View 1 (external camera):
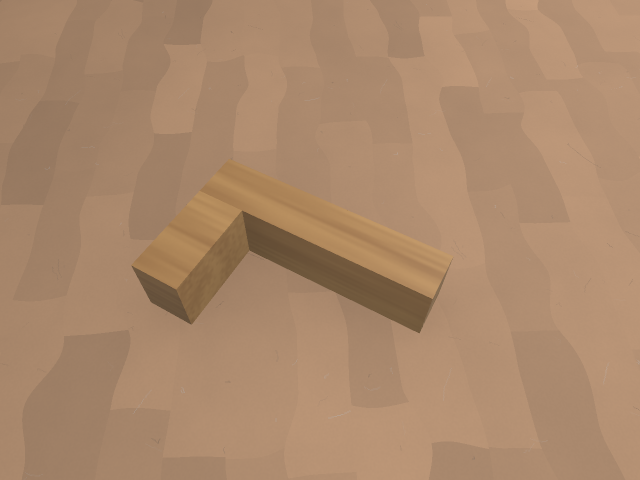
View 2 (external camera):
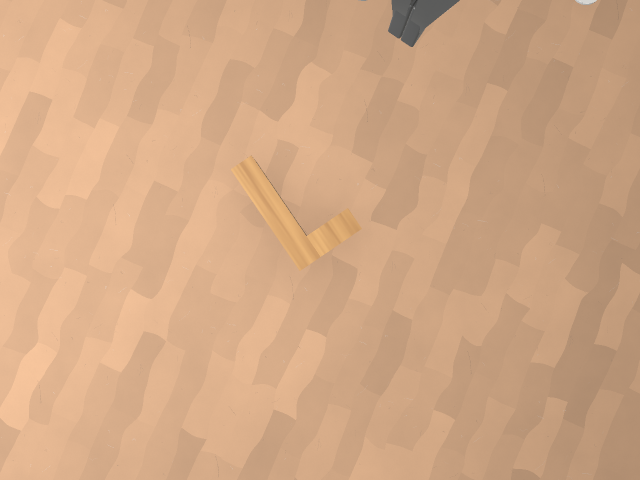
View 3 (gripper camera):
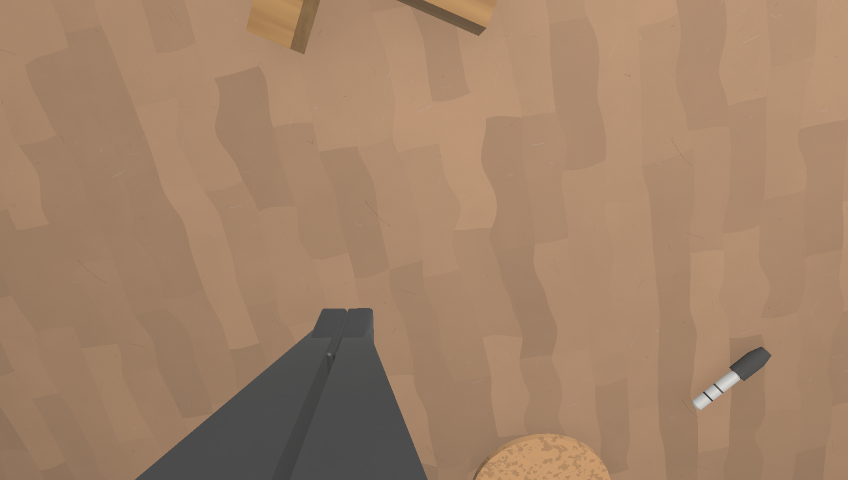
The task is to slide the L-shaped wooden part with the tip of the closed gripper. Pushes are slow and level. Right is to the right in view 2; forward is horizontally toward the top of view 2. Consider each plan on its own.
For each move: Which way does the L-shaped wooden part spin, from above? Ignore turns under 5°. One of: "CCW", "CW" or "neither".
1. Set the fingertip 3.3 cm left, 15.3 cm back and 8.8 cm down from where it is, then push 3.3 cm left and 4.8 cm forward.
neither
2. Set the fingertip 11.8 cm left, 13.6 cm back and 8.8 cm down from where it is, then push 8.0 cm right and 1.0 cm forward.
CCW
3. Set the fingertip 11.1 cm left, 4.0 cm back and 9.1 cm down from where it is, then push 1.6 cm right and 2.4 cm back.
neither
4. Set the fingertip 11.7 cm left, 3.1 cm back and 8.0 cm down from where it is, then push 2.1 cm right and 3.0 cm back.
neither
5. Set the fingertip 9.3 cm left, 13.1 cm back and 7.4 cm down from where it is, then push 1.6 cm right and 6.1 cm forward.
CW
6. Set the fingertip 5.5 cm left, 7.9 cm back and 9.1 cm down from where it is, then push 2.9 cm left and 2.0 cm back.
CCW
